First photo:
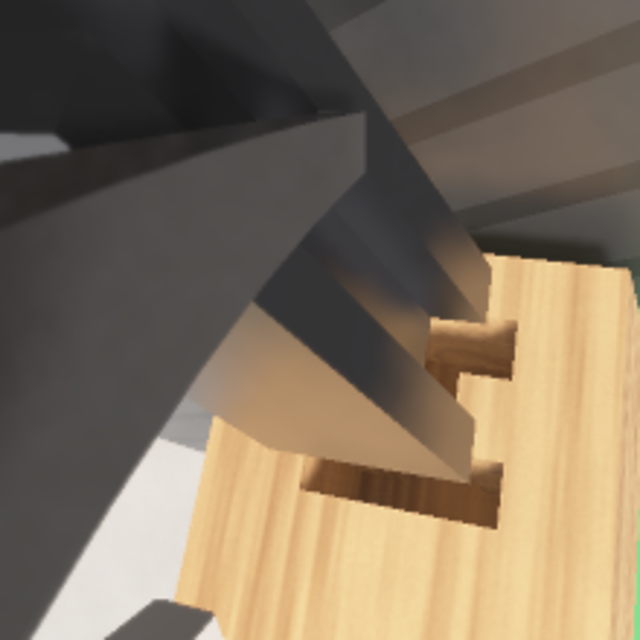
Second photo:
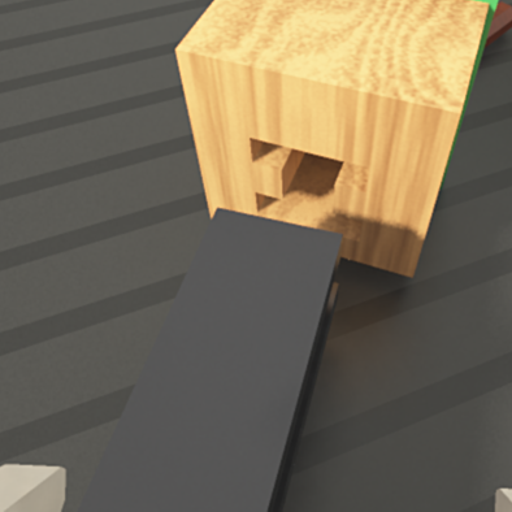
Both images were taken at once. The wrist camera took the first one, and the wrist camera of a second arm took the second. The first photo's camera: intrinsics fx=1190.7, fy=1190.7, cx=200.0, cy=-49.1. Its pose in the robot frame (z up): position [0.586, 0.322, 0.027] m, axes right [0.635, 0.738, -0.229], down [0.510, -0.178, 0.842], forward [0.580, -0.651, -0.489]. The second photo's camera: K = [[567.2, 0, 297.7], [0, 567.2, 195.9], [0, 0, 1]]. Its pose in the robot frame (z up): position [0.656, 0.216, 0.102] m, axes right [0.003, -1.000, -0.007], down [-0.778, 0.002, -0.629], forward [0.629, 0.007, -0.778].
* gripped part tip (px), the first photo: (380, 358)
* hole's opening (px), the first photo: (409, 404)
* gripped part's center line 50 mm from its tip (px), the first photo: (241, 228)
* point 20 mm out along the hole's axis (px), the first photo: (378, 369)
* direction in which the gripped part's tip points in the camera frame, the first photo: [0.42, 0.54, 0.73]
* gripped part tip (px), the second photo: (281, 256)
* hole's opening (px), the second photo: (307, 192)
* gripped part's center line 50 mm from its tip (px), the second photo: (204, 476)
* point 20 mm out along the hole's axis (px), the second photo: (279, 254)
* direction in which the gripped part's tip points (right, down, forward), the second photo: [0.26, -0.75, 0.60]
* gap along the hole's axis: 19 mm
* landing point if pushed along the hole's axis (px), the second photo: (307, 196)
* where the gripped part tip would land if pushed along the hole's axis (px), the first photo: (410, 393)
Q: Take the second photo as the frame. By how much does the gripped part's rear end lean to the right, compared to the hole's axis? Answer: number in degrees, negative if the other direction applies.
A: 4
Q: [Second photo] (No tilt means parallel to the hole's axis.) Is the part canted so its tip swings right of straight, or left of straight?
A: Left
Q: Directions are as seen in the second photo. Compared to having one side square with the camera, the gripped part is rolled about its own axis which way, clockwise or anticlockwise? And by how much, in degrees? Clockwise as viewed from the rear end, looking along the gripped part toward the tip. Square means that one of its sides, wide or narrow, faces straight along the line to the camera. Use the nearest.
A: anticlockwise, 12°
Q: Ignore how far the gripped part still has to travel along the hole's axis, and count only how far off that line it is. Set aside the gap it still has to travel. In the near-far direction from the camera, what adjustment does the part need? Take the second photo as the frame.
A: Move it nearer the camera.
